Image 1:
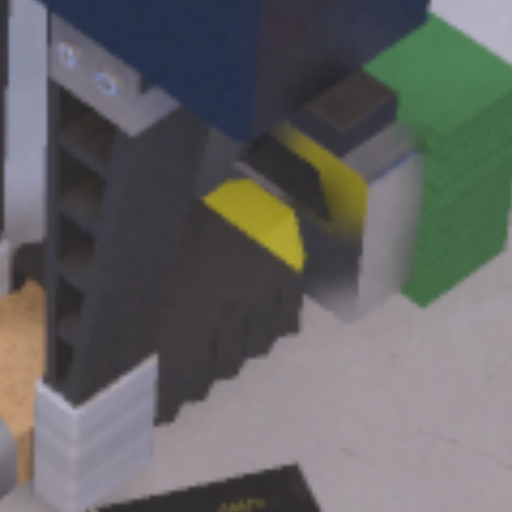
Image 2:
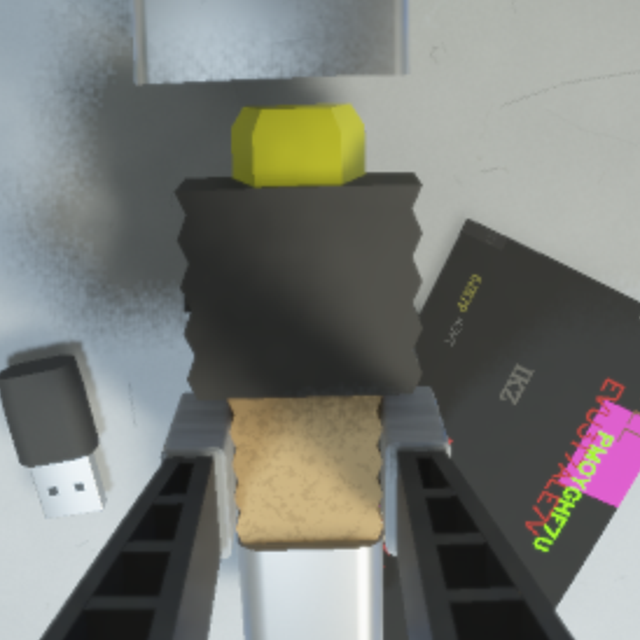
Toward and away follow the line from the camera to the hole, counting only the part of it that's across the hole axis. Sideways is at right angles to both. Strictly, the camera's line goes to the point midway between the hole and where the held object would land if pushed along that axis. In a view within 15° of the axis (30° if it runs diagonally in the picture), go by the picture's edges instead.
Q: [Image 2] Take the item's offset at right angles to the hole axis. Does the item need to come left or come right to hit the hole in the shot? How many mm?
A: Left, 2.2 mm

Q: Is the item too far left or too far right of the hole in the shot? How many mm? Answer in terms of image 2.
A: Right, 2.2 mm

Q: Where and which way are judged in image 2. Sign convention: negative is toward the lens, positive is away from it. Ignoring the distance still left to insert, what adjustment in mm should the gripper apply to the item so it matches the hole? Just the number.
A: -4.3

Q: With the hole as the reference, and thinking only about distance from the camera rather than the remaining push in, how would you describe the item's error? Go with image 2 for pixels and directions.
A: Further from the camera than the target
